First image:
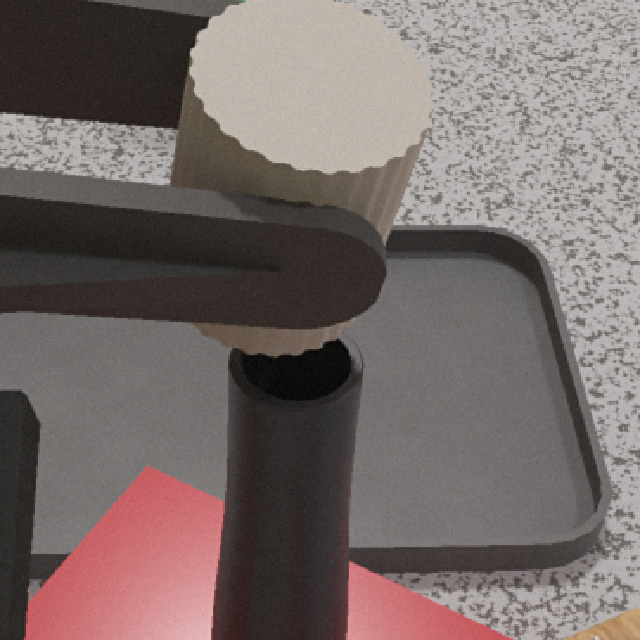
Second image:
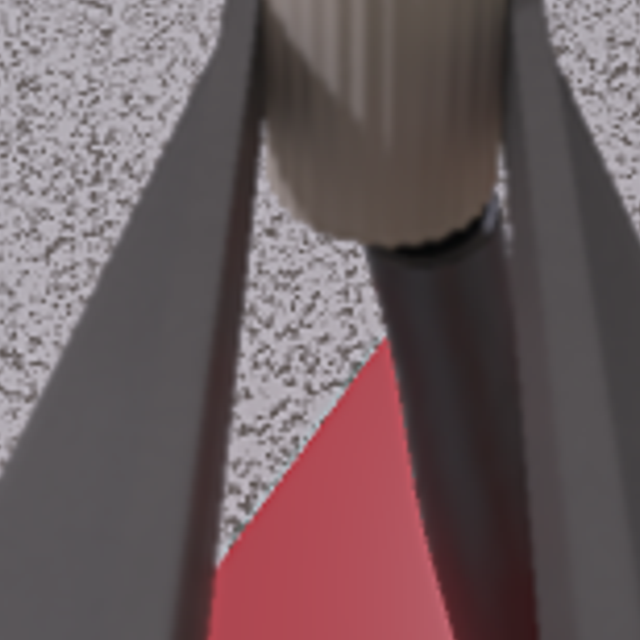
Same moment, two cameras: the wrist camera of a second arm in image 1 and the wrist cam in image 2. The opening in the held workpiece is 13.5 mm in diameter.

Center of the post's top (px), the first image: [296, 360]
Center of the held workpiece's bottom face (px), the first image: [263, 269]
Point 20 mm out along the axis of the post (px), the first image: [308, 180]
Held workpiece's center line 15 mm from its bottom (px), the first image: [295, 149]
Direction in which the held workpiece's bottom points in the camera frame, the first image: [-0.18, 0.53, 0.83]
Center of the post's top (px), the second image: [428, 212]
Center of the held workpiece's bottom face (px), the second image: [382, 170]
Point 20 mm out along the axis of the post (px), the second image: [387, 34]
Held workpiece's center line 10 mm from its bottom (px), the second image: [383, 66]
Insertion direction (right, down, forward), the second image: [0.21, 0.74, 0.64]
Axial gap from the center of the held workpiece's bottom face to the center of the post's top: 8.7 mm
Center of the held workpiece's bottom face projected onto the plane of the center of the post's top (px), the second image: [400, 243]
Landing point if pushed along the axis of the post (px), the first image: [260, 342]

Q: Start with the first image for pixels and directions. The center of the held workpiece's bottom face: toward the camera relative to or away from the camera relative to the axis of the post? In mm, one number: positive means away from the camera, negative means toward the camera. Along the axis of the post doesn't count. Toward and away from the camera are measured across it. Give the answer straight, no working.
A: 2.1

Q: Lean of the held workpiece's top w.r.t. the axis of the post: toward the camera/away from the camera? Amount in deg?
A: Toward, 10°

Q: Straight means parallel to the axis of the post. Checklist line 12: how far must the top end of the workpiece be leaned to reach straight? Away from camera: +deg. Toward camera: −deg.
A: 10°

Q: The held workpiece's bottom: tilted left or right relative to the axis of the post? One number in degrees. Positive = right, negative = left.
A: -8
